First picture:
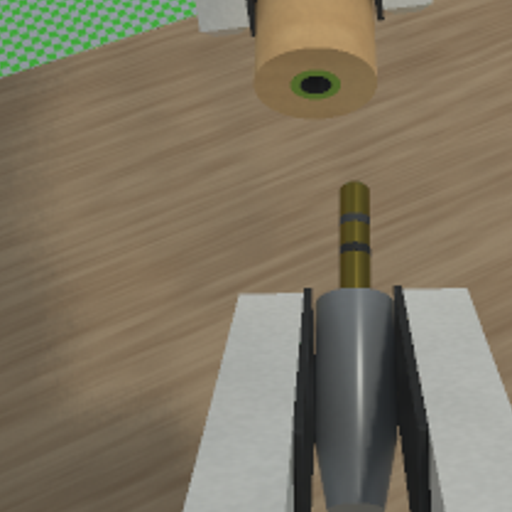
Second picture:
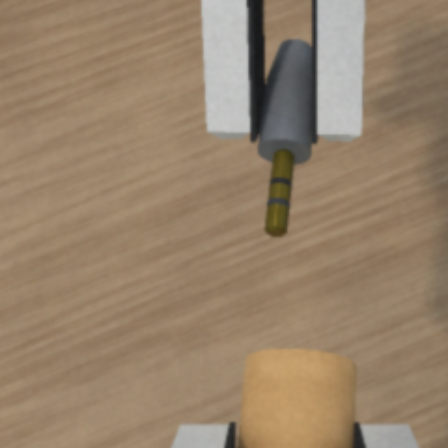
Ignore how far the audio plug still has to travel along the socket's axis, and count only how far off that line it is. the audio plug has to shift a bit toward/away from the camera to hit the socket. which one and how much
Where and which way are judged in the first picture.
away, 5.4 mm
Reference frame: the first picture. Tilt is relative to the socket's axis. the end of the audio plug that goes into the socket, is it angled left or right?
right
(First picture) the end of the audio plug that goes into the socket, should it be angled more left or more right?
left
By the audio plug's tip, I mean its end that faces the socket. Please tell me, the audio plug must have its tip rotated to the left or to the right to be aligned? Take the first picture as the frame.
To the left.
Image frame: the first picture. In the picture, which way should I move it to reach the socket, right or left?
left
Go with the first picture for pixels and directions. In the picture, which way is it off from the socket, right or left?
right
